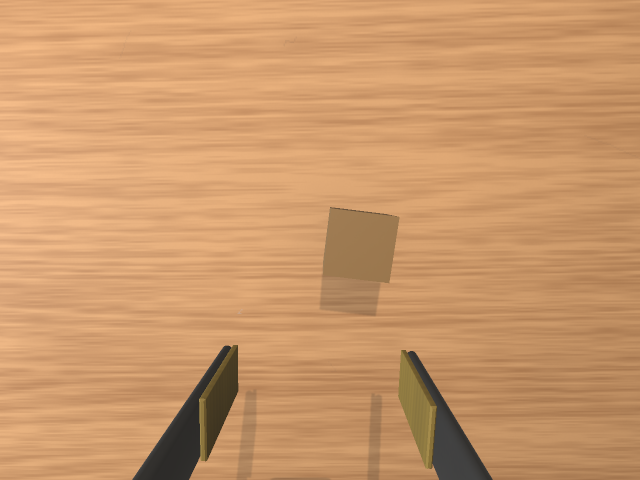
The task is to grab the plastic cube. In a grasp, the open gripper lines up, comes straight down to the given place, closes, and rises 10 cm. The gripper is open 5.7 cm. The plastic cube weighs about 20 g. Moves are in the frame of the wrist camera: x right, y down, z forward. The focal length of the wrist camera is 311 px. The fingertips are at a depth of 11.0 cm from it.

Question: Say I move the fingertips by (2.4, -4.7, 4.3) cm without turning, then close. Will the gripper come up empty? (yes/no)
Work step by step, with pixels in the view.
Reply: Open fingertips: (310, 236) and (426, 239)
Their height above the table: 0.4 cm
Way in: clear.
The fingers overlap it by 2.4 cm from their tips.
Width at the pads: 2.7 cm
Once gripped, the pads press on it head-on.
Weight: about 20 g
Center of mass: (357, 241), 0.1 cm horizontally from the middle of where it's gripped
The pads can hold that.
Answer: no

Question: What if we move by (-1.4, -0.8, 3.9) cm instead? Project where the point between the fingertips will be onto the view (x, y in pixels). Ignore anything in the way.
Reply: (290, 319)

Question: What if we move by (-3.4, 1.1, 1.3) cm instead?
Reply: (232, 384)

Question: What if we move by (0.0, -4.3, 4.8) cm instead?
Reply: (319, 246)

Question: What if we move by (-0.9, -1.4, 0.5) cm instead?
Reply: (295, 327)

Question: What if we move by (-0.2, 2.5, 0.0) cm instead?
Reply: (313, 442)

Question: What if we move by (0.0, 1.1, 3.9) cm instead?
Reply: (319, 358)

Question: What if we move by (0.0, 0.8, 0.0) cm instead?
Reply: (318, 392)
